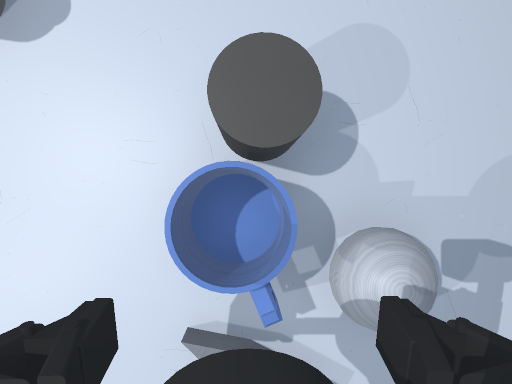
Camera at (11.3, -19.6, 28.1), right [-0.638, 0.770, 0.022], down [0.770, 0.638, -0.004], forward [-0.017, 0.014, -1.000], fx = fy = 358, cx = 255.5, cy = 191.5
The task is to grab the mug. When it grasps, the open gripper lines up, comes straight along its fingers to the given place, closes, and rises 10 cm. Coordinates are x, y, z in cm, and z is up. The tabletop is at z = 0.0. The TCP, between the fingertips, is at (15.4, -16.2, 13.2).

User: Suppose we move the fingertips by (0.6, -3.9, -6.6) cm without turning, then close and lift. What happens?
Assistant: A finger hits the mug on the way in.

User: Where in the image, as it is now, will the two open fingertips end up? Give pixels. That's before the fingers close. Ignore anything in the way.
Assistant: (100, 250) and (281, 249)
